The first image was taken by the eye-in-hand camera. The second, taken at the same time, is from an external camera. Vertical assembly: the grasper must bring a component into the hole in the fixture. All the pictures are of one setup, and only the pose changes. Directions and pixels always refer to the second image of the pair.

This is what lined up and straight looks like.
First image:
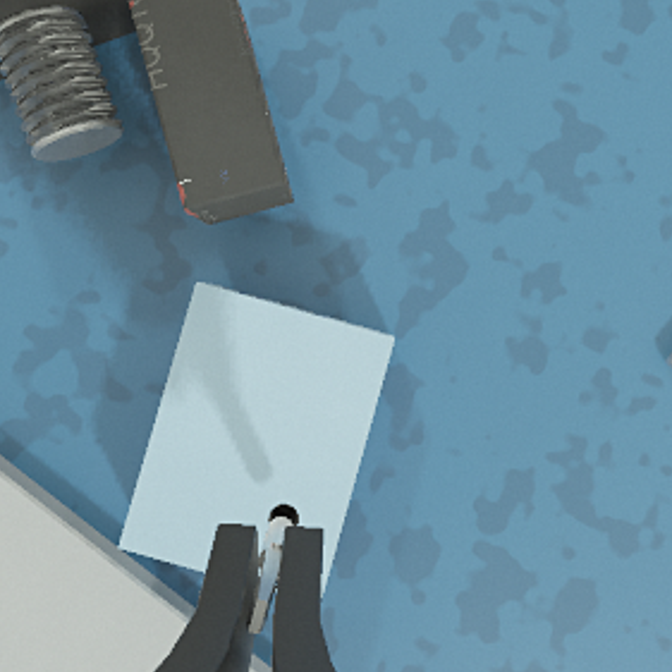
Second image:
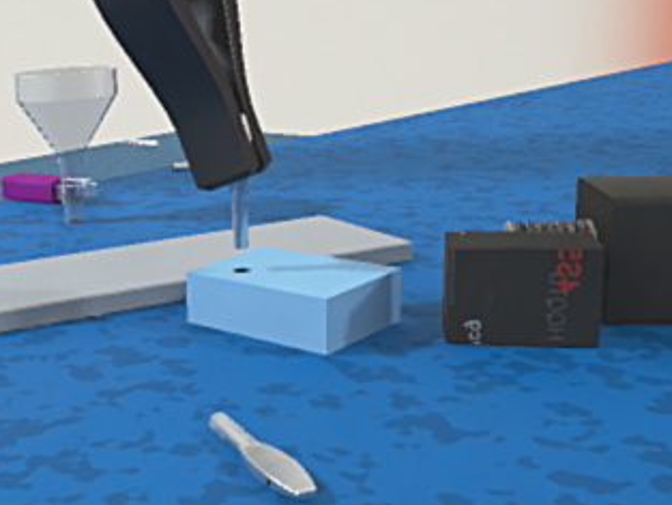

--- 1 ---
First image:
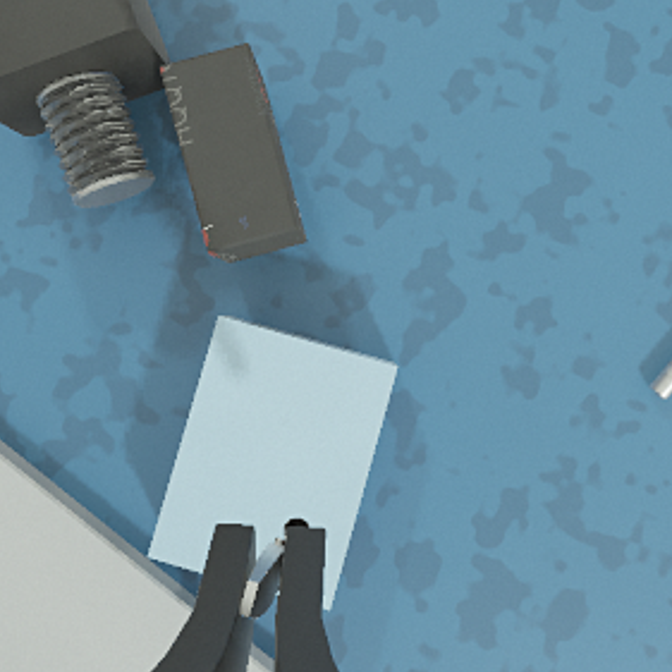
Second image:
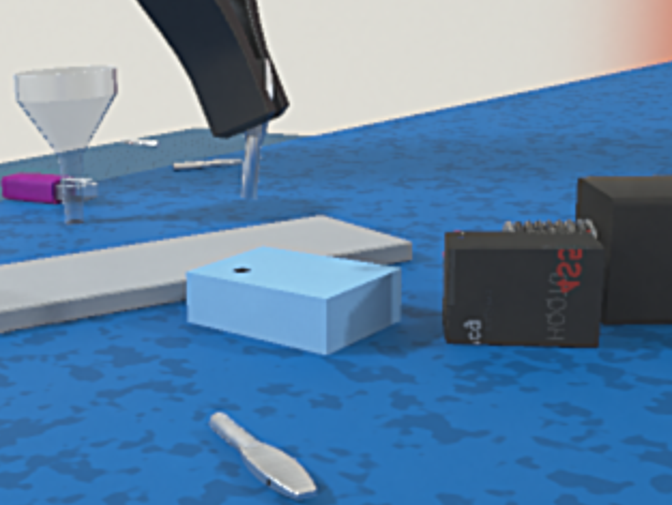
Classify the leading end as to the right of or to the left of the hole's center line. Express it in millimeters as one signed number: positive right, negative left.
2.4

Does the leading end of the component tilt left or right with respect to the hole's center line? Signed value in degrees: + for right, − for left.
-6
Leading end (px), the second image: (248, 197)
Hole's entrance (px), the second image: (241, 270)
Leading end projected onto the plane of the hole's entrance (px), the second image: (250, 272)
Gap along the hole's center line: 21.0 mm

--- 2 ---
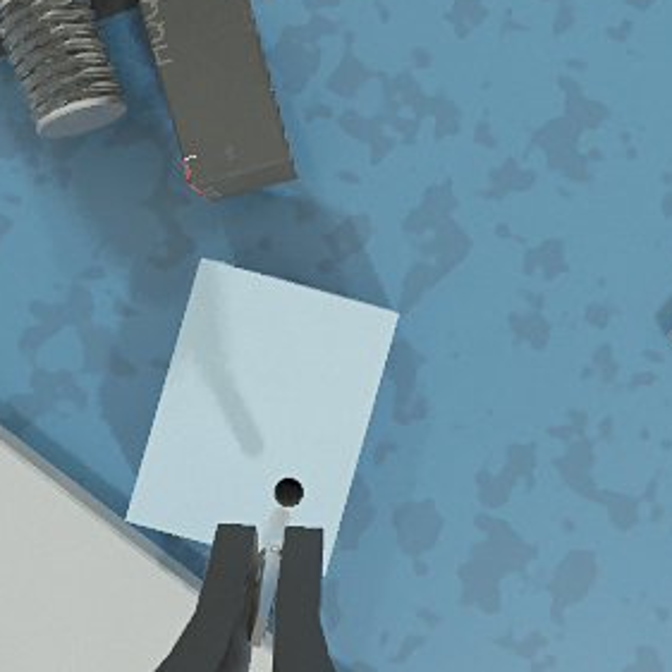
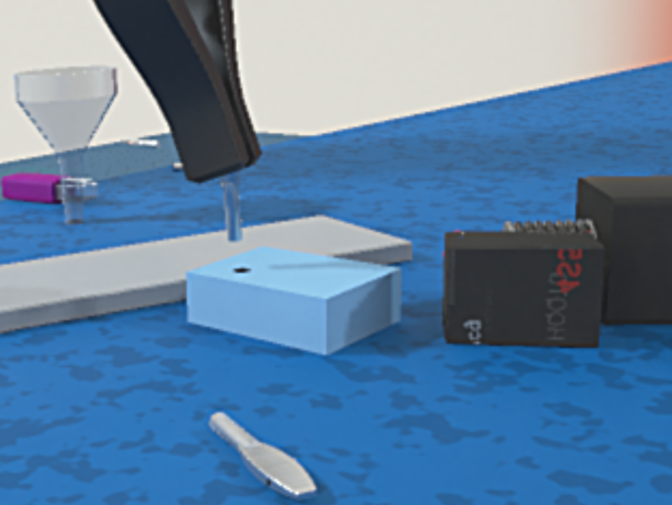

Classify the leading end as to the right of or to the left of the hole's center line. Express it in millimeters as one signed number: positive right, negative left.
-1.5

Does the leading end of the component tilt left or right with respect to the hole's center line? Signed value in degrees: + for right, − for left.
3
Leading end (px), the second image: (235, 240)
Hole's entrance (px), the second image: (241, 270)
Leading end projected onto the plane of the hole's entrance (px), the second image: (236, 268)
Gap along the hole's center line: 8.2 mm

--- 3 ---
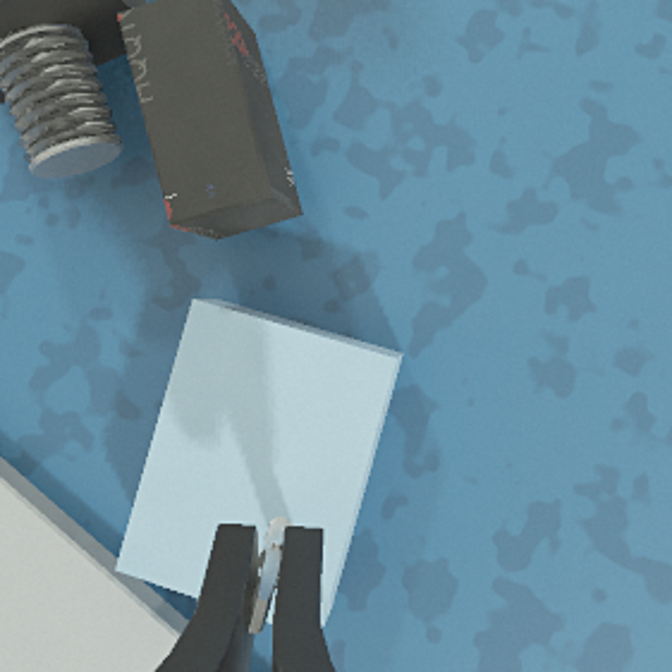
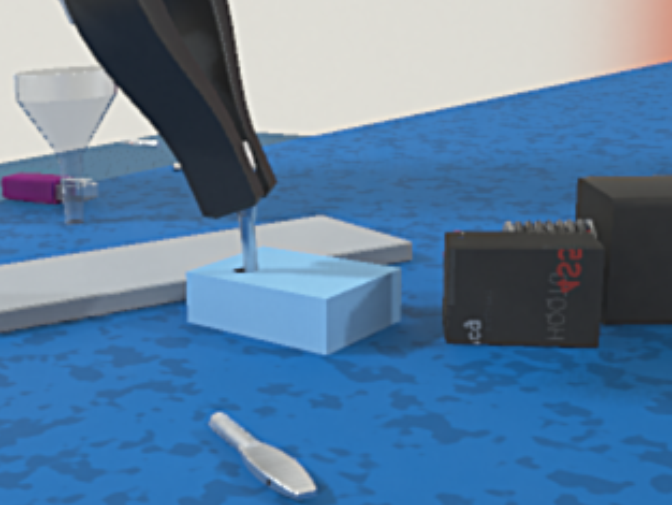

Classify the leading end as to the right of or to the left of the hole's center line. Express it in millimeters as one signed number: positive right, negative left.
2.6

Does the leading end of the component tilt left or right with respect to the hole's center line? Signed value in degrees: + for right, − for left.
4
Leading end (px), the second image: (251, 269)
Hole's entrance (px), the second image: (241, 270)
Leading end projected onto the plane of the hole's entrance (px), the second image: (251, 271)
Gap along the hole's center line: 0.4 mm
